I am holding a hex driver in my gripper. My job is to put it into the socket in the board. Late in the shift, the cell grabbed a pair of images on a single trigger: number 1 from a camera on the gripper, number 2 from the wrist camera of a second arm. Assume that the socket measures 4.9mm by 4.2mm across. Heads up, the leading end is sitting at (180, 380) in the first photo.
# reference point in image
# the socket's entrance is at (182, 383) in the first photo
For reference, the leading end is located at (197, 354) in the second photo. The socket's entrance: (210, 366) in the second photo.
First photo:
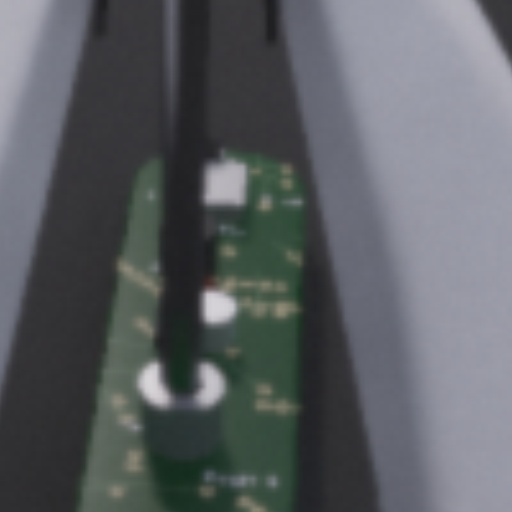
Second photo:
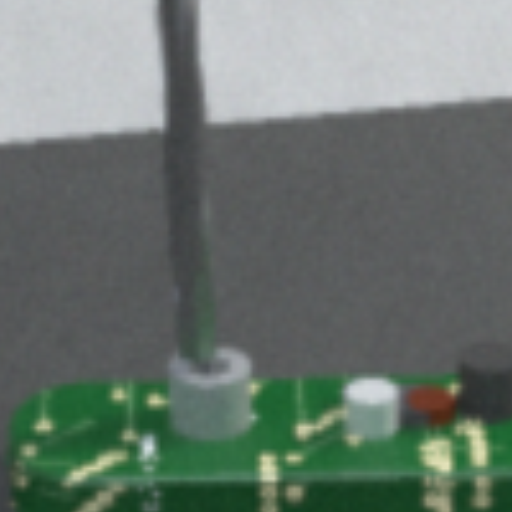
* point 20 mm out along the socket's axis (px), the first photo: (184, 214)
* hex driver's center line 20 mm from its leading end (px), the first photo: (183, 212)
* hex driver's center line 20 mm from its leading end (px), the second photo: (187, 168)
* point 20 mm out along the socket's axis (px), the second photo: (205, 180)
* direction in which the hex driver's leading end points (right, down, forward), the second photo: [0.01, 0.81, 0.59]
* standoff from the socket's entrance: 1.3 mm
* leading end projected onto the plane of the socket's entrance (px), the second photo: (197, 366)
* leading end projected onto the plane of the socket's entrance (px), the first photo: (180, 391)

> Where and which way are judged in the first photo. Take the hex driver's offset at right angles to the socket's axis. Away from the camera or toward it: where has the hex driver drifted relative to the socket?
Toward it

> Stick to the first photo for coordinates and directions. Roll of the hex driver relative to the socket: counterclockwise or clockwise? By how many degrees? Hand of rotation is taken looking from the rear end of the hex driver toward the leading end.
Hard to tell from this view: probably between 9° clockwise and 19° counterclockwise. I'd look again from closer, or from another side.
